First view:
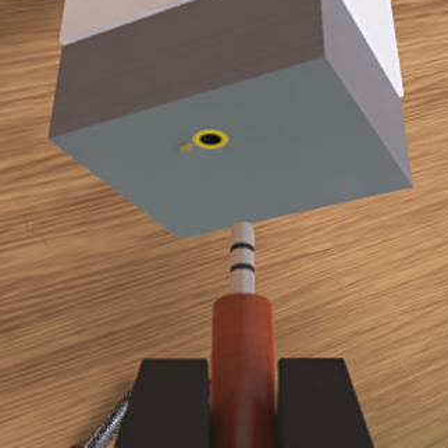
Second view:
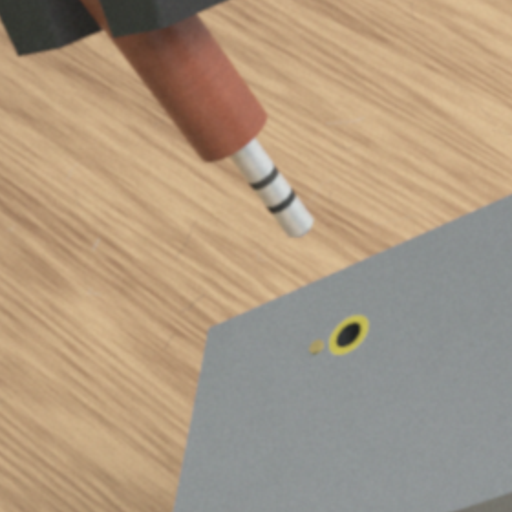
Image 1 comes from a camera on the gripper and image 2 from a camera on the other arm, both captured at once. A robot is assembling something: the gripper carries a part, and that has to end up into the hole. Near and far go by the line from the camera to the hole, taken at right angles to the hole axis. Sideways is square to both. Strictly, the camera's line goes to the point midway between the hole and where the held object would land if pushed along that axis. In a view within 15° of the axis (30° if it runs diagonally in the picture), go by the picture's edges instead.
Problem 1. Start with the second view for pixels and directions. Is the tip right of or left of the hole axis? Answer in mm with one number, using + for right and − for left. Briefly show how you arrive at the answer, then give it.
Tip at (302,230), hole at (348,335)
Gap along the axis ≈ 17.1 mm
Pushed straight in, it lands at (387,319)
Its miss has a component of 38.7 px right
Scale that way ≈ 8.31 px/mm
Offset = 38.7 / 8.31 = 4.7 mm
So: 4.7

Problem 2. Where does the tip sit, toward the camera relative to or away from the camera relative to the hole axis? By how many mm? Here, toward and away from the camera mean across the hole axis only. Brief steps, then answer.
The second view: tip at (302,230), hole at (348,335)
The first view: tip at (242,225), hole at (210,139)
Let g be the gap along the axis, d the offset away from the second view's camera, and s the offset to the right in the second view
s ≈ 4.7 mm
In the second view it looks 12.0 mm out along the axis: 0.82 g + 0.58 d - 0.01 s = 12.0
In the first view it looks 5.1 mm across the axis (right is positive): -0.9 d + 0.44 s = 5.1
Solving: g = 17.1 mm, d = -3.4 mm
So: toward, 3.4 mm

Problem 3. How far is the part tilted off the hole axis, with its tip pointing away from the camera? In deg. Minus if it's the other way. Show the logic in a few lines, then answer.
If it were straight, the part would be seen about 59° from end-on
It's seen about 63° from end-on
Its tail end leans 63 - 59 = 4° away from the camera, so its tip points toward the camera
So: -4

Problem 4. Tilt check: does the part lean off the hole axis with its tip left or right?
left
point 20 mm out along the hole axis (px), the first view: (207,249)
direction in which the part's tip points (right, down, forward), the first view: [0.00, -0.74, 0.67]
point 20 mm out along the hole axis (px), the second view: (246,232)
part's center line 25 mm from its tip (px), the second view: (173,53)
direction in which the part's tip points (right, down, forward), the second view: [0.49, 0.68, 0.55]
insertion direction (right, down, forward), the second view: [0.56, 0.57, 0.61]
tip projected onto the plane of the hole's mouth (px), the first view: (241,131)

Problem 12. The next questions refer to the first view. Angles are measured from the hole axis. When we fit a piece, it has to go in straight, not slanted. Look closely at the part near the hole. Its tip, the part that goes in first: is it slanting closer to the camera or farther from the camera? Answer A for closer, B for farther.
B

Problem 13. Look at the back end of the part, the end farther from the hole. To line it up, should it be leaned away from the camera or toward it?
Away
